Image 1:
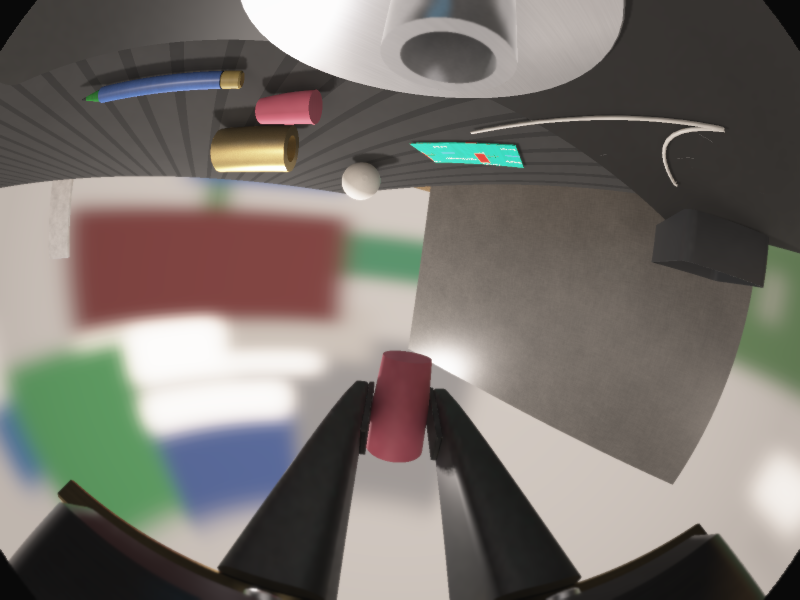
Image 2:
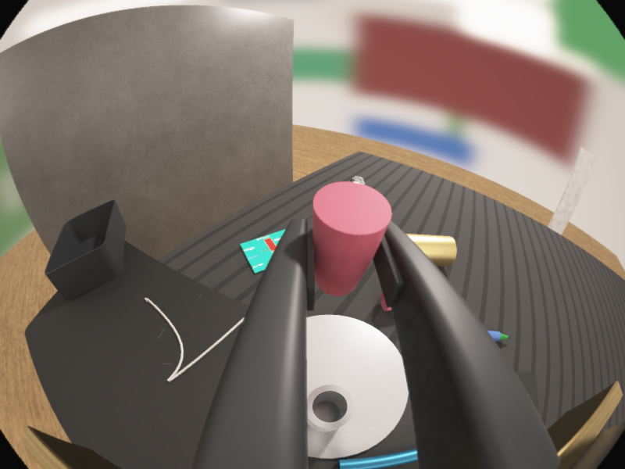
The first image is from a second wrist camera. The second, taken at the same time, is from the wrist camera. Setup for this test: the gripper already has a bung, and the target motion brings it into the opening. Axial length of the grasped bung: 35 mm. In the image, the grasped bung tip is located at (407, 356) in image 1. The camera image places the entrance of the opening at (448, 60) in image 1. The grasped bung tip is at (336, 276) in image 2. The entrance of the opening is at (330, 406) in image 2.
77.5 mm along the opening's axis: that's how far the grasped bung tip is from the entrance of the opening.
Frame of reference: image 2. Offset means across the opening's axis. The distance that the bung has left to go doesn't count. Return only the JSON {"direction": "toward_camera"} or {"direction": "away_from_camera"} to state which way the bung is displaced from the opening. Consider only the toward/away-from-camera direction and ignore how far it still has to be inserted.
{"direction": "away_from_camera"}
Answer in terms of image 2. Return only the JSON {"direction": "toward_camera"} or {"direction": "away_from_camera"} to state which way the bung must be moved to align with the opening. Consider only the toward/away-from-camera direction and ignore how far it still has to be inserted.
{"direction": "toward_camera"}
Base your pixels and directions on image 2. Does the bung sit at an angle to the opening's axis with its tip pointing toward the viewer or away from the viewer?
Away
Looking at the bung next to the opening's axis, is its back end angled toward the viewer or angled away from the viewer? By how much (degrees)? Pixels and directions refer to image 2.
Toward, 10°
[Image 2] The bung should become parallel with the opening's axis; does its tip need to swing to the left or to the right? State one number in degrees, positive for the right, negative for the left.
4
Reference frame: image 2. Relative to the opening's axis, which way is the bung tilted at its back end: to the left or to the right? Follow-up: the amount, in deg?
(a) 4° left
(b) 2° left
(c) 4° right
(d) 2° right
c
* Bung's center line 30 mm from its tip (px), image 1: (395, 435)
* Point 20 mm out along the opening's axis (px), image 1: (438, 142)
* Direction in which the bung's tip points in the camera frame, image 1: [0.13, -0.99, -0.04]
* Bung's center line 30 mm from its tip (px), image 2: (350, 218)
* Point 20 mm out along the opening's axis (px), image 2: (333, 400)
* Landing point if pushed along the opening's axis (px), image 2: (323, 355)
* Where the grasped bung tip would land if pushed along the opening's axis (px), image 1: (439, 119)
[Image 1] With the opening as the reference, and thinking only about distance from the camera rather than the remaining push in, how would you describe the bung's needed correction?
Closer to the camera
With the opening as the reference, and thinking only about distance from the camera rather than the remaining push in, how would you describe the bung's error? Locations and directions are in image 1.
Further from the camera than the target
